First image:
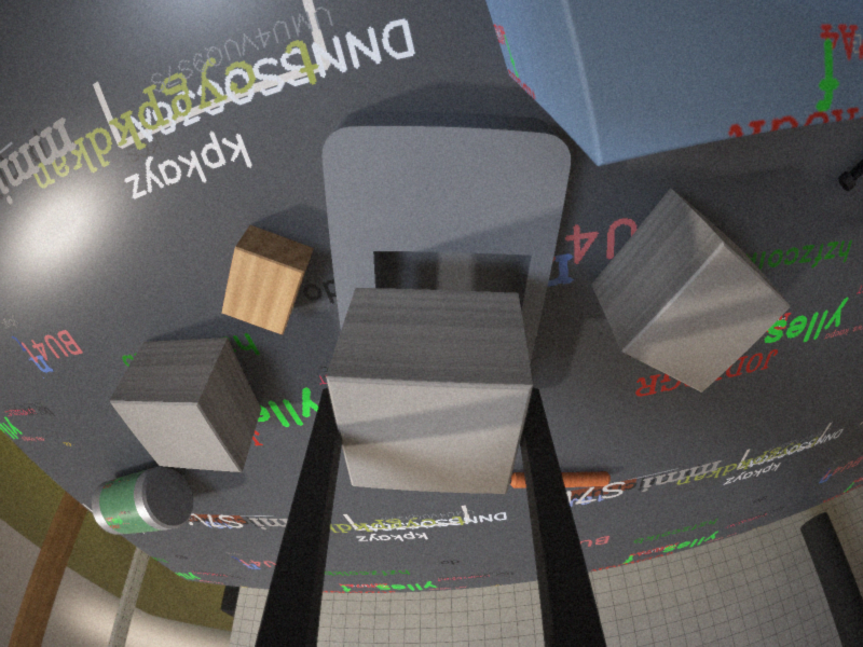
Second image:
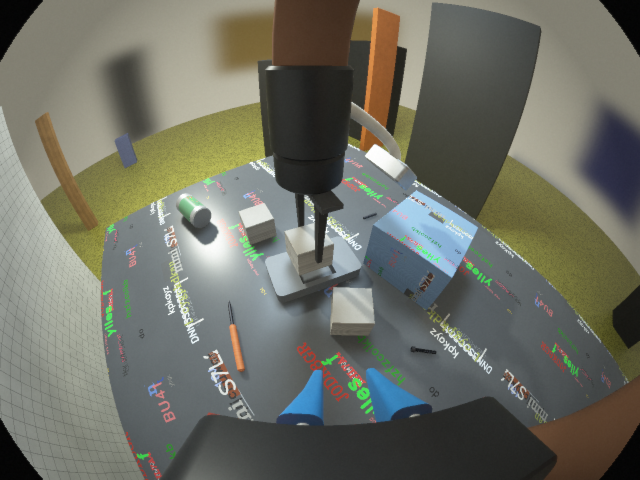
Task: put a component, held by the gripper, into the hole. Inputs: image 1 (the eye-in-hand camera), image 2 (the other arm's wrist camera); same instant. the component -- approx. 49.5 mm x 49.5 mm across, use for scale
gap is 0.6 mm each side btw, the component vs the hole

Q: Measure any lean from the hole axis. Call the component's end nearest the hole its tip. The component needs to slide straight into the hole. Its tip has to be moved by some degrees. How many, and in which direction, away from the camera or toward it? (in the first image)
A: 2 degrees, toward the camera.
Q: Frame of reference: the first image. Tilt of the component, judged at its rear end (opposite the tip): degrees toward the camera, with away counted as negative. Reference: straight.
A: 2°
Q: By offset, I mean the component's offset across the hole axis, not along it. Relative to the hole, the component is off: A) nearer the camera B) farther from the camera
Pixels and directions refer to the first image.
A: B
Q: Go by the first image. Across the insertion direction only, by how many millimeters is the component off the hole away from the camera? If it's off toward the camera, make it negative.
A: +4.7 mm
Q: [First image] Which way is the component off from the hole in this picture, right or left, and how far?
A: Left, 4.9 mm
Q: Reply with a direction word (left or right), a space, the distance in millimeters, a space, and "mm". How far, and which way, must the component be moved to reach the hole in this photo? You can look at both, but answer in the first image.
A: right 4.9 mm
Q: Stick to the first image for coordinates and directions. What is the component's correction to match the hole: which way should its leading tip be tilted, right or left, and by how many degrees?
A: Left, 3 degrees
